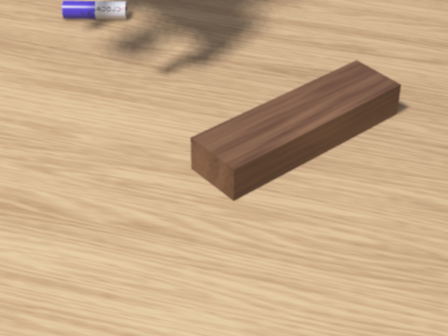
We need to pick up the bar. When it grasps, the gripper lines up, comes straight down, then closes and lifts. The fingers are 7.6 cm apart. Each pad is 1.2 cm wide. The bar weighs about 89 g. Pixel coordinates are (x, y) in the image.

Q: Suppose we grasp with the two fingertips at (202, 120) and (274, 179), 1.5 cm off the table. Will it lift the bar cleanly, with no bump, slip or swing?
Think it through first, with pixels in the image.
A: Way in: clear.
The fingers overlap it by 0.9 cm from their tips.
Width at the pads: 4.1 cm
Once gripped, the pads press on it head-on.
Weight: about 89 g
Center of mass: (300, 125), 5.2 cm horizontally from the middle of where it's gripped
The pads can hold that.
Answer: Yes
